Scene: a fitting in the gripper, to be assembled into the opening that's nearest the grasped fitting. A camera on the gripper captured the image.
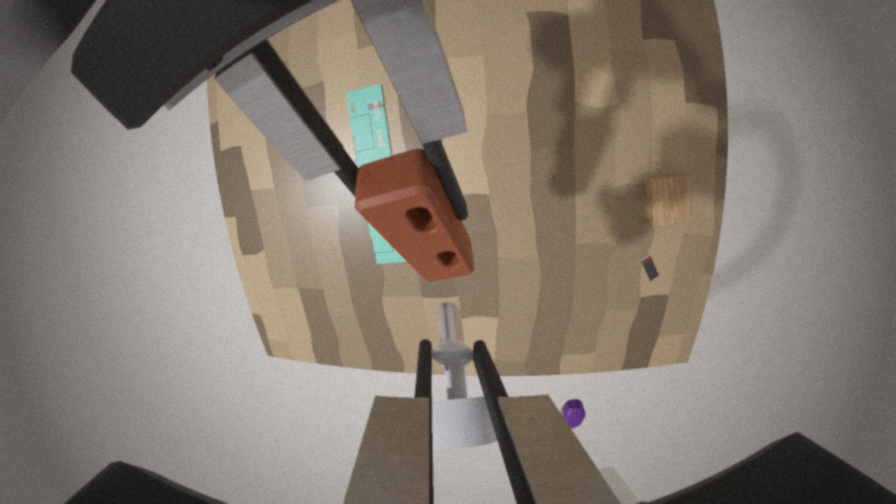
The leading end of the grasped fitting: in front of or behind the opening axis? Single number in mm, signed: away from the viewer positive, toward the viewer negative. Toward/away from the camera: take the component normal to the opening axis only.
-3
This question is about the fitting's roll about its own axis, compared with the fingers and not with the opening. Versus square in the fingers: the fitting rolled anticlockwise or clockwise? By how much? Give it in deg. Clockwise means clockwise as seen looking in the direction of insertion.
anticlockwise, 20°
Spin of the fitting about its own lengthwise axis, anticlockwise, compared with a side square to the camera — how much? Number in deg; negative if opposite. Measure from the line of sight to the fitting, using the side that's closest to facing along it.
15
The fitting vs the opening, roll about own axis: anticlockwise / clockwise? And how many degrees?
anticlockwise, 1°
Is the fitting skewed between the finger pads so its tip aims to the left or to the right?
left
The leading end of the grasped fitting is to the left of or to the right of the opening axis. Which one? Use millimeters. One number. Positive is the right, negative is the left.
-2
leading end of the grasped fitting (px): [449, 307]
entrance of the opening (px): [449, 260]
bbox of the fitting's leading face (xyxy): [437, 302, 460, 312]
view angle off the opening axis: 65°
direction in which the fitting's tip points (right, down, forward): [-0.09, -0.89, 0.44]
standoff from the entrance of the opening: 24 mm
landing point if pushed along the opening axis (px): [444, 258]
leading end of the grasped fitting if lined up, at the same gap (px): [454, 308]
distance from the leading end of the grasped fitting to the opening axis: 3 mm
